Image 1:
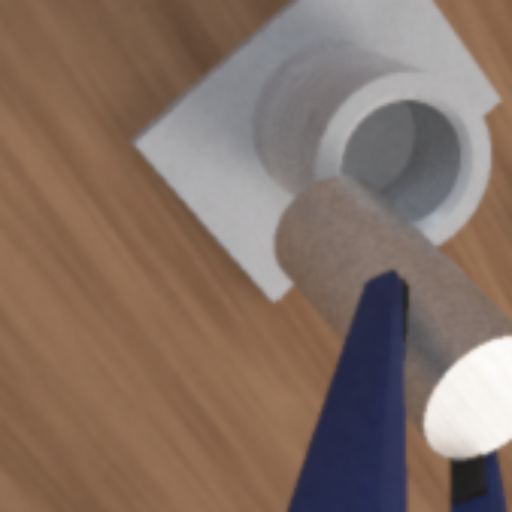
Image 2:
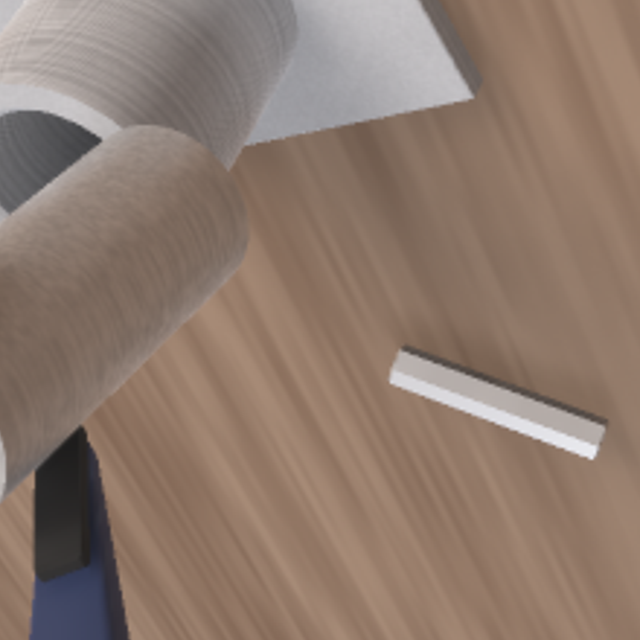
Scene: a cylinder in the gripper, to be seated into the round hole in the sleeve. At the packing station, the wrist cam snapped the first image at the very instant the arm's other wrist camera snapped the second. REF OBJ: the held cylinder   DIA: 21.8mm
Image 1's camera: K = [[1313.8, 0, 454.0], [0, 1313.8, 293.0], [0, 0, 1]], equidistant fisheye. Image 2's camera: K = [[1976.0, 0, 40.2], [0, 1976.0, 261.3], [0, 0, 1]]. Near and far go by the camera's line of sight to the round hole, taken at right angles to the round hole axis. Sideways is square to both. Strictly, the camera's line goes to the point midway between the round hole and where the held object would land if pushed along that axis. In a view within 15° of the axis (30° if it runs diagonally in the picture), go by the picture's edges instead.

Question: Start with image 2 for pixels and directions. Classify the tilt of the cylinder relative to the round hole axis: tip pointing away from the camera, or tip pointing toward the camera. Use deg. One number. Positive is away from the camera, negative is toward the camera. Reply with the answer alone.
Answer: +11

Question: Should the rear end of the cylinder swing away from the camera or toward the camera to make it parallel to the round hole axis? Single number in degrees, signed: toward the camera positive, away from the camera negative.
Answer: -11

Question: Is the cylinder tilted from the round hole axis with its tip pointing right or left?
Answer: Right

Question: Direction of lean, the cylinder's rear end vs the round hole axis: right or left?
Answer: Left

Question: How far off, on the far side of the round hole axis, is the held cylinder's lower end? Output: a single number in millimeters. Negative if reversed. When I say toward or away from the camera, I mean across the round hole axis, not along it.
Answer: -14
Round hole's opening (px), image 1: (405, 166)
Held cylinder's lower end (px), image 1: (330, 230)
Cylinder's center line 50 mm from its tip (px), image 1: (484, 395)
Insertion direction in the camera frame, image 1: [-0.43, -0.32, 0.85]
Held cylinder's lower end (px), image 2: (165, 210)
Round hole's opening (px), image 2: (55, 192)
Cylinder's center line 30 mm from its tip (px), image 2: (27, 332)
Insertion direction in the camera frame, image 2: [0.44, -0.67, 0.60]
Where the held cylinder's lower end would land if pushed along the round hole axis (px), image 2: (180, 185)
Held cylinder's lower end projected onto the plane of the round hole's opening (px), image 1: (321, 223)

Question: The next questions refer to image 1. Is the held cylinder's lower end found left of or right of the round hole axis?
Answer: Left

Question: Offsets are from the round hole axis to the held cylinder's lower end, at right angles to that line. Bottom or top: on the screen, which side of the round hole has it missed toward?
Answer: bottom

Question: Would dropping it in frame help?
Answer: No
